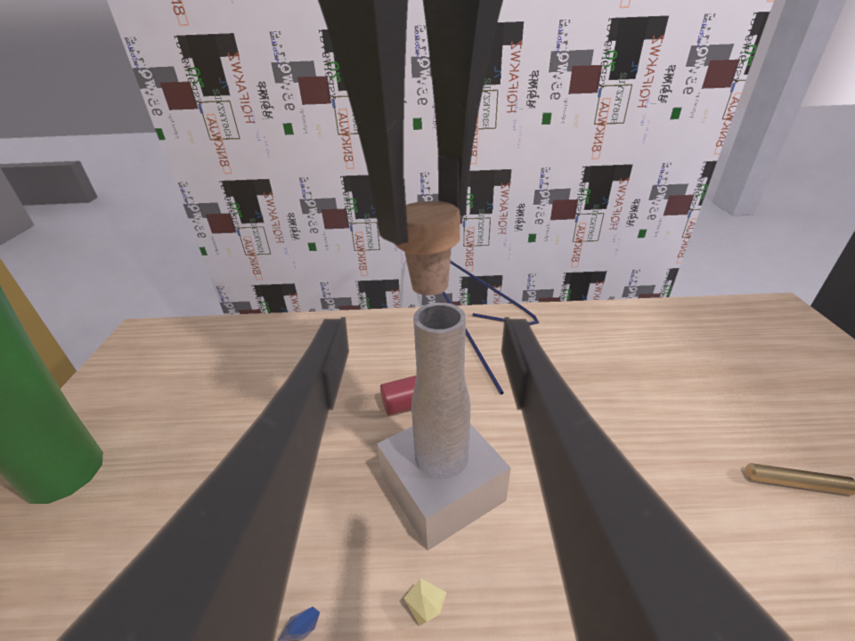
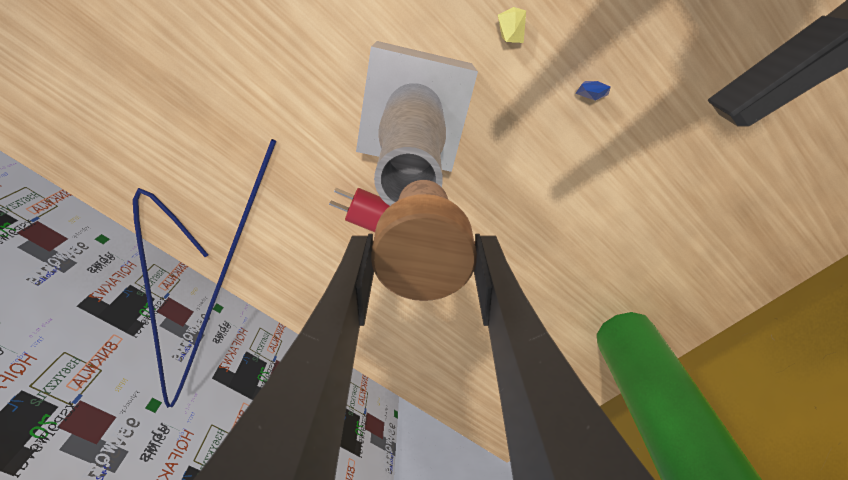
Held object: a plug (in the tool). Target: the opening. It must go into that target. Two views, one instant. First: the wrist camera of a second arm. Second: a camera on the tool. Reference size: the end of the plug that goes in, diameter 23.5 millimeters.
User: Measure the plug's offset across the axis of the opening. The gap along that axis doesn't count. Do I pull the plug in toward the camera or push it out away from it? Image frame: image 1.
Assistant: Push it out away from the camera, 5 mm.
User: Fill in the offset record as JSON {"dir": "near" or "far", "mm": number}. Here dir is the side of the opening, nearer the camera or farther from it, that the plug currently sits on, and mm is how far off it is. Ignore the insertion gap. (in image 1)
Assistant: {"dir": "near", "mm": 5}
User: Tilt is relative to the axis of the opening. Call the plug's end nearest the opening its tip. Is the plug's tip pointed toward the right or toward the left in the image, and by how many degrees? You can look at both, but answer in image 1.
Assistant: Toward the right, 2°
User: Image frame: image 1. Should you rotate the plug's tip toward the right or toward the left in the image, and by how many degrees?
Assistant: Toward the left, 2°
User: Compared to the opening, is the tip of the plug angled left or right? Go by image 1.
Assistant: Right.
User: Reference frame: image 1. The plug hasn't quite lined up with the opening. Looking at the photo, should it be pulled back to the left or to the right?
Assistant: It should be pulled back to the right.
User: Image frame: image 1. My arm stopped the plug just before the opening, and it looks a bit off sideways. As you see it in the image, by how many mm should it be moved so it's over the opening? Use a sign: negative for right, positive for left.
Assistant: -5 mm
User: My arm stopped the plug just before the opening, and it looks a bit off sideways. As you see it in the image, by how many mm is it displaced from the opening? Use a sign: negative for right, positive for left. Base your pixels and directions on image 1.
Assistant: +5 mm
